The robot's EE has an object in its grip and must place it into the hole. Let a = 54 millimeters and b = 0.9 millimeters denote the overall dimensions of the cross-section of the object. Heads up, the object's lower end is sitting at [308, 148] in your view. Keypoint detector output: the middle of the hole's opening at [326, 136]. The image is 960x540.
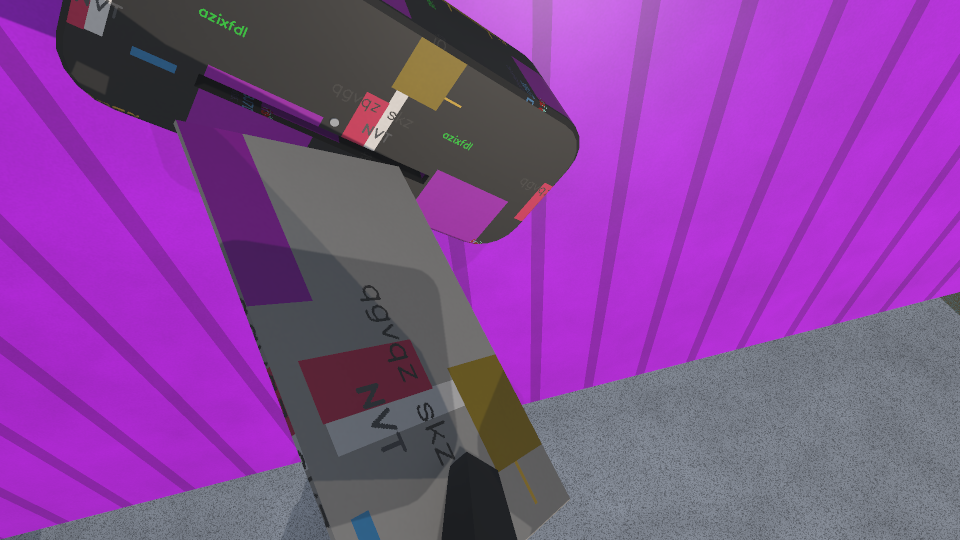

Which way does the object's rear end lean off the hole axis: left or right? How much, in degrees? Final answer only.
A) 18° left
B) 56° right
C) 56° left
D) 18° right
D
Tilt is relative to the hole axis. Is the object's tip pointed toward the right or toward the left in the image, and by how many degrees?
Toward the left, 18°
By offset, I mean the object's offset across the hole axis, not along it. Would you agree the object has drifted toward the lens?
Yes
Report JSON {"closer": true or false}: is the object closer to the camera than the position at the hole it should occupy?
{"closer": true}
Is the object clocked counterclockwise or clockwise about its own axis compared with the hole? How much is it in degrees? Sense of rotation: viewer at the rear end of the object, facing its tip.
Clockwise, 6°
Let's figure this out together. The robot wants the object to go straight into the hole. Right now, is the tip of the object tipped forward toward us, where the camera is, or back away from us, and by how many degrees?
Forward toward us, 20 degrees.
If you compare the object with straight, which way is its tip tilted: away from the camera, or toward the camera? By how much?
Toward the camera, 20 degrees
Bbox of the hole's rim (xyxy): [194, 73, 429, 184]
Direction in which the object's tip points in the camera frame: [-0.45, -0.85, 0.28]
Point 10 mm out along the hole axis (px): [328, 160]
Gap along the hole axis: 14 mm
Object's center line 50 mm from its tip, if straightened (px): [315, 341]
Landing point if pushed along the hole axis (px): [307, 114]
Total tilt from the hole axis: 27°
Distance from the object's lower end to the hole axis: 7 mm
